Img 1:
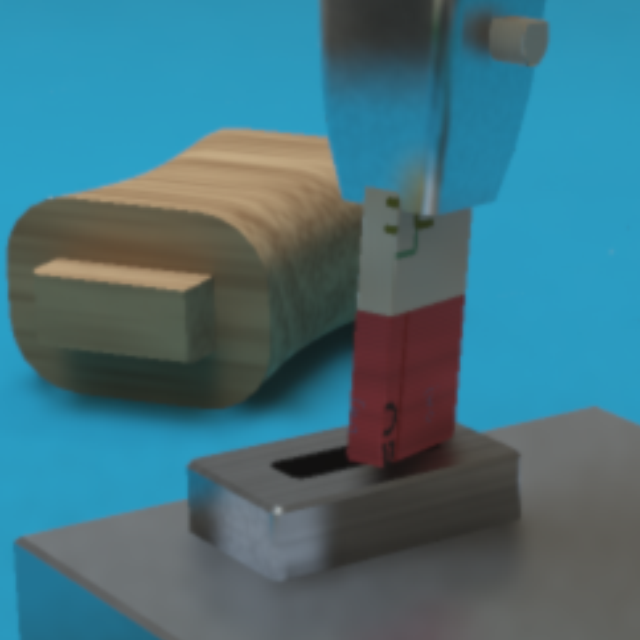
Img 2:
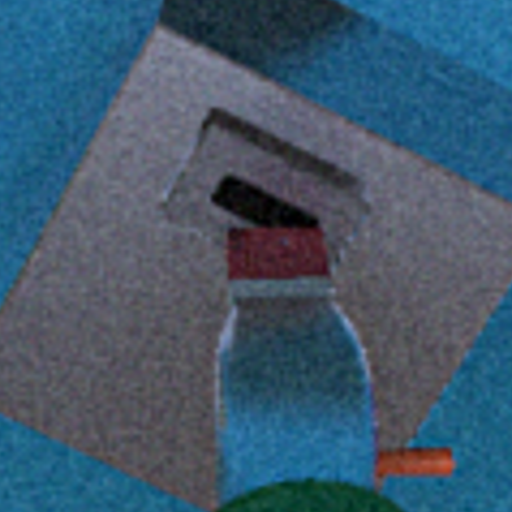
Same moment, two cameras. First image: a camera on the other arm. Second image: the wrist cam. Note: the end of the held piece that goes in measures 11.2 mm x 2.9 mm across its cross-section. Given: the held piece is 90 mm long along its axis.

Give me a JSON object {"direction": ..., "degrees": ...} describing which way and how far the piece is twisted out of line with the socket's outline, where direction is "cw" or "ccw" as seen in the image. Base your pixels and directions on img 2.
{"direction": "ccw", "degrees": 27}

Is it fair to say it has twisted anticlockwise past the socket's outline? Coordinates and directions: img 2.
Yes

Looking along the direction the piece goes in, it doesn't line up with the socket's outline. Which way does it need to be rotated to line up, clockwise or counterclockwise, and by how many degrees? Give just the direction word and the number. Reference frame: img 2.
clockwise 27

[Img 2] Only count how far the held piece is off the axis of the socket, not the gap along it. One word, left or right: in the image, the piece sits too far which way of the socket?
right

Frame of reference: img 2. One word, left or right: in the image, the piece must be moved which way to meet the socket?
left

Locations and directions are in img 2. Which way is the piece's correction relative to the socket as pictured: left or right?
Left

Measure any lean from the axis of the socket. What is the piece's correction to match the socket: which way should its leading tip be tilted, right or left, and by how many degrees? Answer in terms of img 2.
Right, 5 degrees

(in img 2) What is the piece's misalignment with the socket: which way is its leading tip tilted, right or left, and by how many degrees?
Left, 5 degrees

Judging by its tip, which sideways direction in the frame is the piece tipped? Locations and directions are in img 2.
Left

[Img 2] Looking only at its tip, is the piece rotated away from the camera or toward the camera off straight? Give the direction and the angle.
Toward the camera, 2°

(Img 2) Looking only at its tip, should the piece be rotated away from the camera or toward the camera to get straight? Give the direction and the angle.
Away from the camera, 2°

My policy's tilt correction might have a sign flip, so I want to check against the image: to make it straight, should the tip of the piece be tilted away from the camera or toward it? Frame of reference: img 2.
The tip should be tilted away from the camera.

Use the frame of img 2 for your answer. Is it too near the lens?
No

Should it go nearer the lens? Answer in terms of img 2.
Yes
